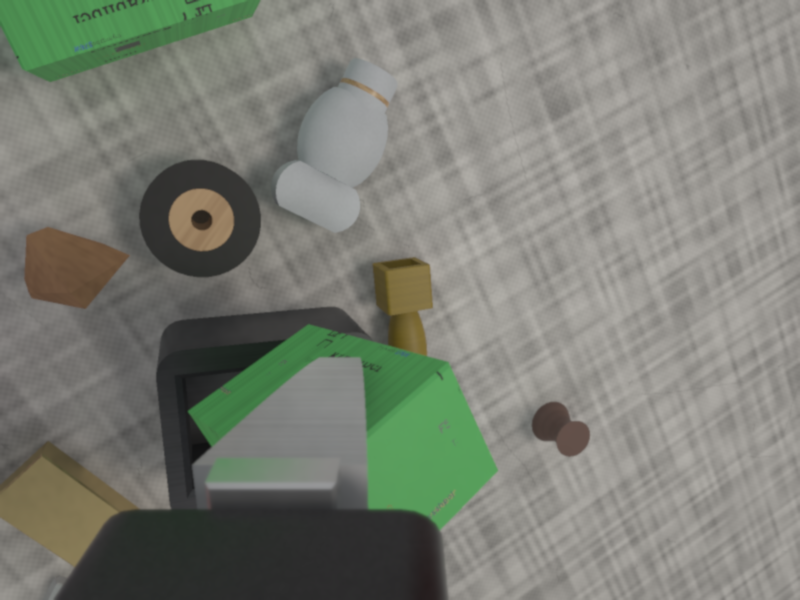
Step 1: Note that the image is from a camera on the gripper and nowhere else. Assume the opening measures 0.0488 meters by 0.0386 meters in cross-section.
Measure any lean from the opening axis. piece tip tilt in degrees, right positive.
-19
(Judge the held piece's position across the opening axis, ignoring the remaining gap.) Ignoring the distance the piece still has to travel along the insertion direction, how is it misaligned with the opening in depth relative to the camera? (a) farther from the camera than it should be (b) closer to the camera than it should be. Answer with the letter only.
b
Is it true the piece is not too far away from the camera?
Yes
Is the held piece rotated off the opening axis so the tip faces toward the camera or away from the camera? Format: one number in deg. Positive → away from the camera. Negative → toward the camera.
1
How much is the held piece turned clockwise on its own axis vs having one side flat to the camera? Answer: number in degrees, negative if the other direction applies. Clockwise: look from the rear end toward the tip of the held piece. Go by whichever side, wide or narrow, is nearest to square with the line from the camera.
26
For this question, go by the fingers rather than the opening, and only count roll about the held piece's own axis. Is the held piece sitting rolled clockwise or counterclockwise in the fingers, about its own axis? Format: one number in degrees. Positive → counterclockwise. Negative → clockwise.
22
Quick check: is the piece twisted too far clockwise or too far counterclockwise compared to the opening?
counterclockwise
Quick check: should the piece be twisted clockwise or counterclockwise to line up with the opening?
clockwise
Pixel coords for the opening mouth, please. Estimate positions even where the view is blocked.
(265, 426)
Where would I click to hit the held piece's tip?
(276, 408)
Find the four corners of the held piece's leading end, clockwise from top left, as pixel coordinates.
(191, 410), (306, 327), (349, 406), (245, 492)
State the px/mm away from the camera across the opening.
2.8
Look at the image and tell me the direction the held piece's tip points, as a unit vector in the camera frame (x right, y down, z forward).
[-0.58, -0.09, 0.81]
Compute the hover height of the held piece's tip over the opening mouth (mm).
13 mm
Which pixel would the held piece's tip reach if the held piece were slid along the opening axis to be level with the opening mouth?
(271, 393)
